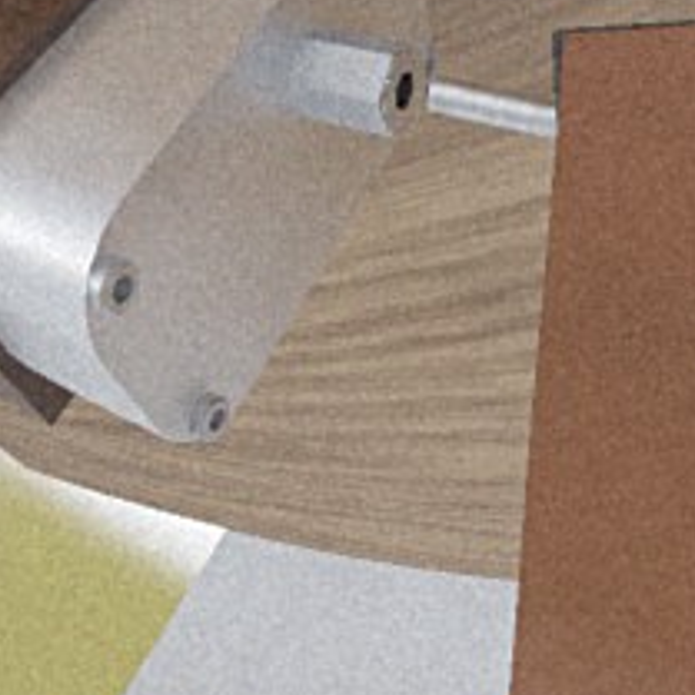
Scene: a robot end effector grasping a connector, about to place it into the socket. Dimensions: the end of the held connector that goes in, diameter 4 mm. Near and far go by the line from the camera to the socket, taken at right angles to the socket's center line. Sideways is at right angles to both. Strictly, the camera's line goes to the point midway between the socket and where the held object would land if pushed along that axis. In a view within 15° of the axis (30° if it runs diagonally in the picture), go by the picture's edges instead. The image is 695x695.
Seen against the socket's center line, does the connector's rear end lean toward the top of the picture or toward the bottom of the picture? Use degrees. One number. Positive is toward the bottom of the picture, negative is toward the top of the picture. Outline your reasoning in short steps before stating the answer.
Leading end at (429, 91)
10 mm back along its center line: (518, 111)
If it were straight, that would be at (517, 107)
The difference has a component of 3.6 px toward the bottom of the picture
At about 9.44 px/mm, that's 3.6 / 9.44 = 0.4 mm
Its rear end leans asin(0.4 / 10) = 2° that way, so its leading end points toward the top of the picture
Answer: 2
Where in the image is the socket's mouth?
(404, 90)
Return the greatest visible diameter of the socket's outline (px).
40 px
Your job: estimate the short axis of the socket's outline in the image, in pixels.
17 px
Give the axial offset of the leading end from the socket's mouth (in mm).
2.5 mm
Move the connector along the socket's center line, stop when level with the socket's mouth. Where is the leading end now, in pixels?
(408, 87)
